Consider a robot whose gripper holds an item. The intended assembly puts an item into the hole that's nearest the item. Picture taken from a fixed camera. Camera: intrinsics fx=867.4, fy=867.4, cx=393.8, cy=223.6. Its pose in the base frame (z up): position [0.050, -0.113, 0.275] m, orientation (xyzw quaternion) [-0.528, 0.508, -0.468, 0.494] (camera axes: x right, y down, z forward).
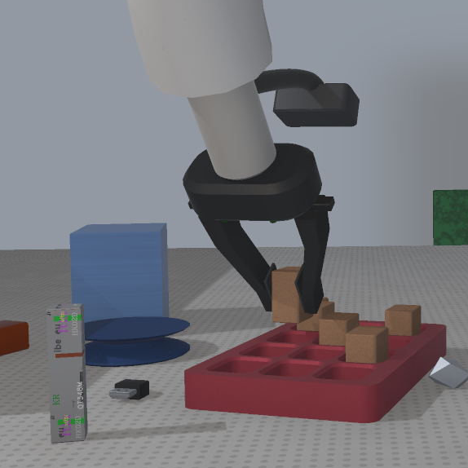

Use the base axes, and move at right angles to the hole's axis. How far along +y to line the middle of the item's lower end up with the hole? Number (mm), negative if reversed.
-0.7
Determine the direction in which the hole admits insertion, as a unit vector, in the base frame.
[0.00, 0.00, -1.00]
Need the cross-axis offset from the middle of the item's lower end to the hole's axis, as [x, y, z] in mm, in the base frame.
[-0.9, -0.7, 0.0]
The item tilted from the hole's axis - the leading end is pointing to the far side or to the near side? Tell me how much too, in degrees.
0 degrees
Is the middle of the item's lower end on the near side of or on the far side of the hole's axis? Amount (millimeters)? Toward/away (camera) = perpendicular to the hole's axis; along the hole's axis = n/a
Unclear from this view: somewhere between 11.0 mm to the near side and 4.0 mm to the far side. I'd look again from closer, or from another side.
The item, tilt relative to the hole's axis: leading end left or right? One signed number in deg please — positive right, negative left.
0
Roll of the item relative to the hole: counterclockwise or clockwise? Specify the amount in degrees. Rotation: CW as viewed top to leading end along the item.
0 degrees
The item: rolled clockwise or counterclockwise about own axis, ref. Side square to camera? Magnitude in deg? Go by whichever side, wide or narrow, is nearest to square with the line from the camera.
Clockwise, 23 degrees
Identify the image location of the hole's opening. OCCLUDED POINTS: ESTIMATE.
(294, 336)
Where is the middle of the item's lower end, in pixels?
(293, 319)
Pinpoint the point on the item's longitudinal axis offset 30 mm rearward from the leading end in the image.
(292, 278)
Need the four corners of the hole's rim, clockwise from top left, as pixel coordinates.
(265, 340), (286, 330), (321, 332), (302, 342)
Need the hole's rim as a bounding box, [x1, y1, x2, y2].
[265, 330, 321, 342]
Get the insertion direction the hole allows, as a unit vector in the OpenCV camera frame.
[0.01, 1.00, 0.07]
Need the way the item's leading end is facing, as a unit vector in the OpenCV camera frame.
[0.00, 1.00, 0.08]
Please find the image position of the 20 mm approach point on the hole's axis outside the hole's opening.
(293, 309)
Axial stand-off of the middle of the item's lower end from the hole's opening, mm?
12.8 mm
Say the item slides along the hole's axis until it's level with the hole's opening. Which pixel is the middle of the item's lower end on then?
(293, 336)
